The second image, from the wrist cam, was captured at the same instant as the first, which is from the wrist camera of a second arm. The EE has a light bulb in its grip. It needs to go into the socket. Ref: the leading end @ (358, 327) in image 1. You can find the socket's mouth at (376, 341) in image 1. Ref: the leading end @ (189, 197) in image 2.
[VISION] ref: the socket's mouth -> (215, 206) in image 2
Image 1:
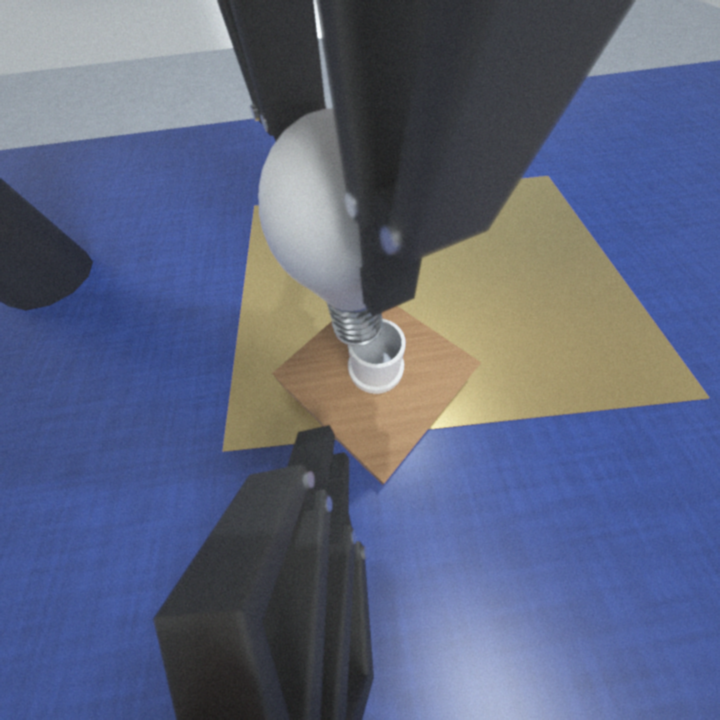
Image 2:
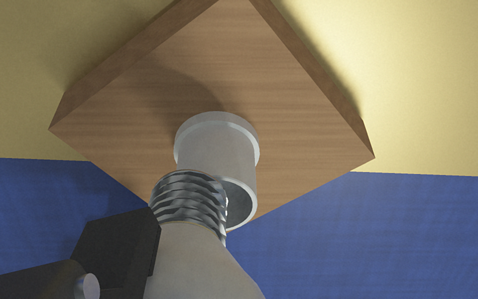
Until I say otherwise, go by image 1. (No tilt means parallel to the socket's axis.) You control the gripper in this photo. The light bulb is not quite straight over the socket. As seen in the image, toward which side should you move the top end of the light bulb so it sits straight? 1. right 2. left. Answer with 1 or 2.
1
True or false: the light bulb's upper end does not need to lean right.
false
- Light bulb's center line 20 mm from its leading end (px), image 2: (183, 240)
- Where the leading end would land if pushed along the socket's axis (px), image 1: (358, 331)
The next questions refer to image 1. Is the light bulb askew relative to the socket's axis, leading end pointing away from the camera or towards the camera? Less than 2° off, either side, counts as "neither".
Towards
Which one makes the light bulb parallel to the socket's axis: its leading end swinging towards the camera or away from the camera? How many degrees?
Away, 7°
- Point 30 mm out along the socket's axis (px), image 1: (377, 304)
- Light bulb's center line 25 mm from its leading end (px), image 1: (353, 291)
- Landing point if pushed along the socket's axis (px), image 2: (190, 190)
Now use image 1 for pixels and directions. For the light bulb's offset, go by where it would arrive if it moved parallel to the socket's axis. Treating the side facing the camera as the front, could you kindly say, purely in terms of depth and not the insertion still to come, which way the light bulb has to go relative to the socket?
Toward the front
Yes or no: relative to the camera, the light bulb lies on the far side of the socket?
Yes
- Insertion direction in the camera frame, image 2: [-0.01, -0.67, 0.74]
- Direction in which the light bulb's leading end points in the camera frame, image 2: [0.01, -0.57, 0.82]
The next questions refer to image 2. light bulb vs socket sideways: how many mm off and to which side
8.9 mm, left
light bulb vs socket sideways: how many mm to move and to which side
8.9 mm, right
